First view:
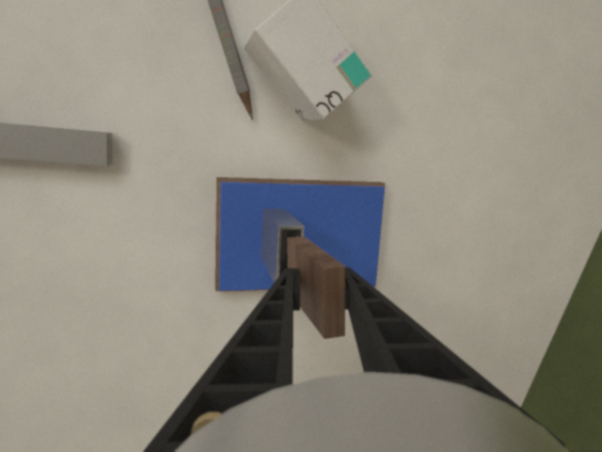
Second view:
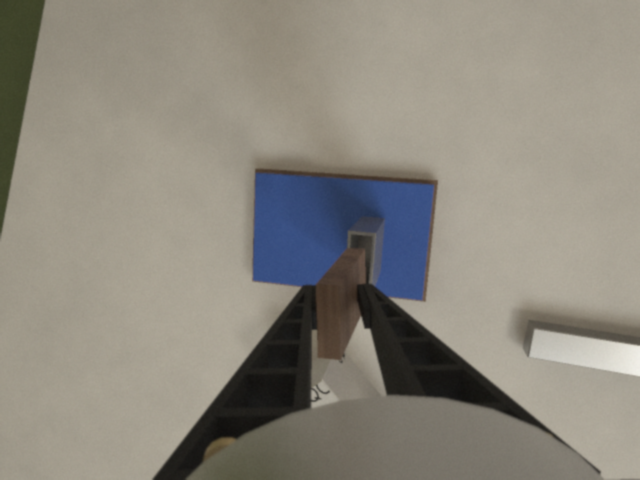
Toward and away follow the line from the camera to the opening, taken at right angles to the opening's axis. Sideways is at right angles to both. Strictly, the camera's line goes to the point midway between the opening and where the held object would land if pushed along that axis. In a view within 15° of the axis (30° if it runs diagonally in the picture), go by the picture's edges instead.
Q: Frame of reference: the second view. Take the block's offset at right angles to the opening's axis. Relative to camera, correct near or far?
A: Near

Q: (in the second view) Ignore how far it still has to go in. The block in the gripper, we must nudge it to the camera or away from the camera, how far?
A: To the camera, 1 mm.

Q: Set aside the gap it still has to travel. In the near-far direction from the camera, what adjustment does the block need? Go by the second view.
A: Move it nearer the camera.

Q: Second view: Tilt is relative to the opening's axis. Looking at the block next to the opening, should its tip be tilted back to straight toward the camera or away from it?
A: Its tip should be tilted back away from the camera.

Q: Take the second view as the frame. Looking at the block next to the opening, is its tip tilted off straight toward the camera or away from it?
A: Its tip is tilted off toward the camera.

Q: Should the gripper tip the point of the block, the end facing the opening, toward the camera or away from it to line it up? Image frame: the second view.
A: Away from it

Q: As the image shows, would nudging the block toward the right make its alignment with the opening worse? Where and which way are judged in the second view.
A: Yes

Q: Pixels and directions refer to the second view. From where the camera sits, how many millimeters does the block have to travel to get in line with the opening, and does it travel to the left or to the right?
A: 1 mm, to the left

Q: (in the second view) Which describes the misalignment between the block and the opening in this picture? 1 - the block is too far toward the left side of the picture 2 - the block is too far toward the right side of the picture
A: 2

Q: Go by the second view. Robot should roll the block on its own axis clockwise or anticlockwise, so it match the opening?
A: clockwise

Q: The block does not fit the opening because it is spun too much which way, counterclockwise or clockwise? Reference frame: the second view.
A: counterclockwise

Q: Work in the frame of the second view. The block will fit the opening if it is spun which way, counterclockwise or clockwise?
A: clockwise
